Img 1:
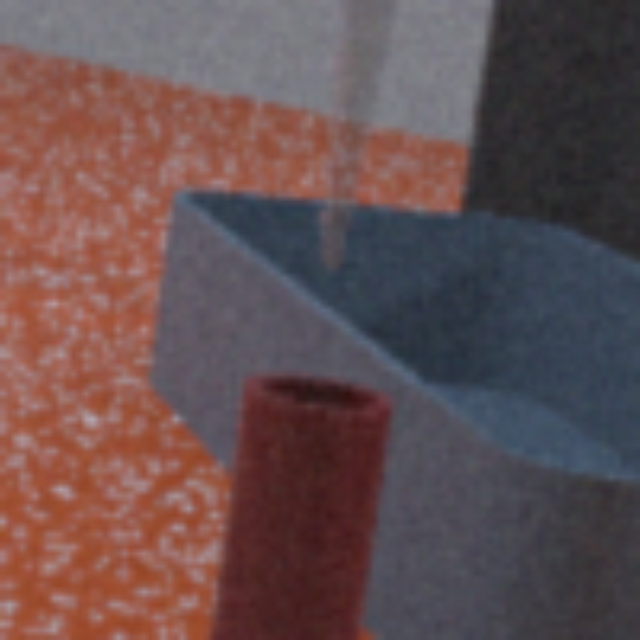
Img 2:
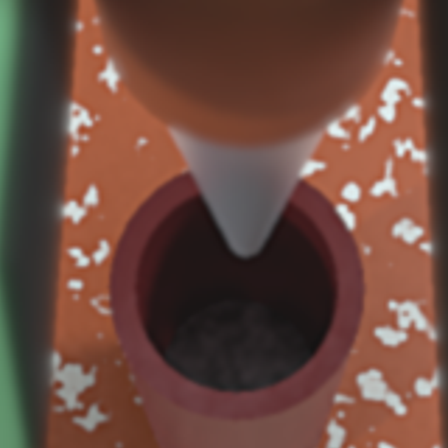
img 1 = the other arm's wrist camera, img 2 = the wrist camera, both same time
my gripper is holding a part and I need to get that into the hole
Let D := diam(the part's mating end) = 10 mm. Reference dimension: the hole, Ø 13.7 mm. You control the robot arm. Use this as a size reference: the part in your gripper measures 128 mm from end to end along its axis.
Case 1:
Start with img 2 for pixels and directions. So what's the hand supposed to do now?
It's lined up and straight, so slide it straight in.
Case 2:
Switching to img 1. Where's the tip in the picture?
(330, 265)
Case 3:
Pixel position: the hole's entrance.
(319, 392)
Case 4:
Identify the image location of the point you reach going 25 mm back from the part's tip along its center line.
(361, 46)
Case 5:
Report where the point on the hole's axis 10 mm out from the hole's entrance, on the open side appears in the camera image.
(331, 306)
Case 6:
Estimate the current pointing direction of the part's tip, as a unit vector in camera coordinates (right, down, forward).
[-0.14, 0.98, 0.14]
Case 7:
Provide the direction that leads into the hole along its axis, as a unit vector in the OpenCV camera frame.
[-0.14, 0.98, 0.14]
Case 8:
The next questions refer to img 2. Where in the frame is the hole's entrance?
(236, 287)
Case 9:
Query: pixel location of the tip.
(245, 239)
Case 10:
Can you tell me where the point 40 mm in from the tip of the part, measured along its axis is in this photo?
(247, 77)
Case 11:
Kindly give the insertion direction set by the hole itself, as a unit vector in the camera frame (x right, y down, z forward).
[0.01, 0.38, 0.92]
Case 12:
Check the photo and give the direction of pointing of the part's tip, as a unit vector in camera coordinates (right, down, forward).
[0.01, 0.38, 0.92]
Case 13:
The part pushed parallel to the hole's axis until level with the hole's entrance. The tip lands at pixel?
(245, 278)
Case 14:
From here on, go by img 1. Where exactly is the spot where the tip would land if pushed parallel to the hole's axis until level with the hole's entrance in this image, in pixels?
(312, 392)
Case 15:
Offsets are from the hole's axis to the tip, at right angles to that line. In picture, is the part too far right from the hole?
No
